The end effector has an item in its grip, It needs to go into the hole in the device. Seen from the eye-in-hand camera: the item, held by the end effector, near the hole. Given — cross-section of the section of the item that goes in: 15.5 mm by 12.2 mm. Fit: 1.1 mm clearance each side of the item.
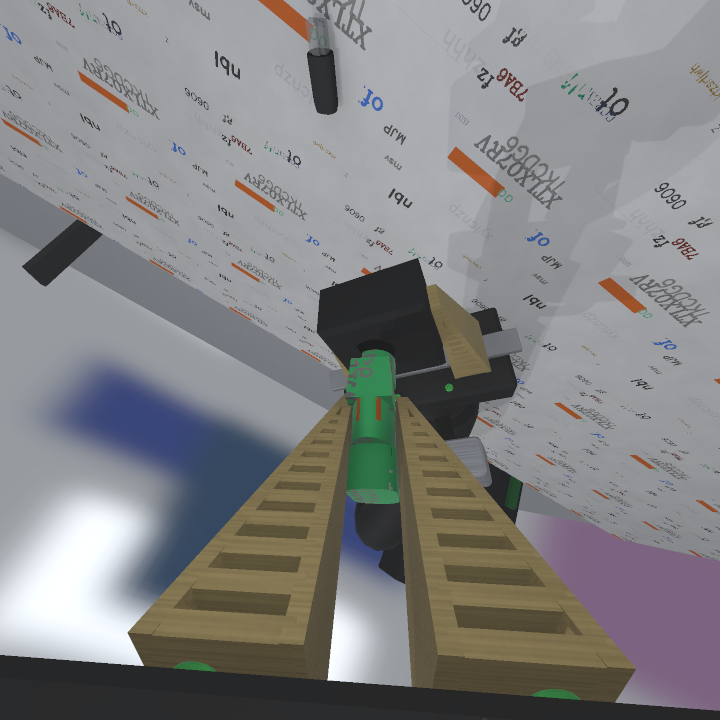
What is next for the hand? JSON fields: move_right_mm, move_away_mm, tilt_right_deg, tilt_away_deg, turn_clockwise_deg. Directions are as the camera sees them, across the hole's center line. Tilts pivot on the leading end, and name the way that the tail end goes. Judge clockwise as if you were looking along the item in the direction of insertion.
{"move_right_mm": -0.1, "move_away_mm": 5.2, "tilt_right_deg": 3, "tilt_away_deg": -1, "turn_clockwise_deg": -13}
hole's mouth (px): [374, 352]
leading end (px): [375, 360]
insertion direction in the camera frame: [-0.01, -0.83, 0.55]
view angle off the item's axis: 56.8 degrees
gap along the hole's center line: 8 mm
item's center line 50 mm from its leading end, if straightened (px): [381, 494]
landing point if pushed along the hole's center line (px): [374, 344]
